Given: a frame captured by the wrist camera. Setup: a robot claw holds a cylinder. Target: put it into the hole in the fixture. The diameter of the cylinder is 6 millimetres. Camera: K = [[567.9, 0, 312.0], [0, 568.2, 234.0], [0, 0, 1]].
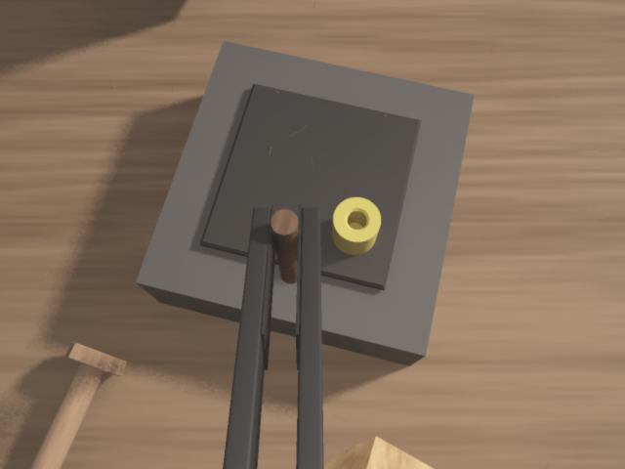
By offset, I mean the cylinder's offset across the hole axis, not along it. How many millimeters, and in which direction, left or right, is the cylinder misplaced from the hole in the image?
18.8 mm, left
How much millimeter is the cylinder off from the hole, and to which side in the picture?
18.8 mm to the left
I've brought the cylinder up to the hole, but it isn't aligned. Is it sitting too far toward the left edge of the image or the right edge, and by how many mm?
The left edge, 18.8 mm
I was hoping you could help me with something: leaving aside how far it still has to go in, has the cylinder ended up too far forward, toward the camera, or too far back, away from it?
forward
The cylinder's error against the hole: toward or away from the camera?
Toward
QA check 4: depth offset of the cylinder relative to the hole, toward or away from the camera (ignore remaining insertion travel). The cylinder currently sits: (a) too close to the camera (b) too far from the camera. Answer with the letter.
a
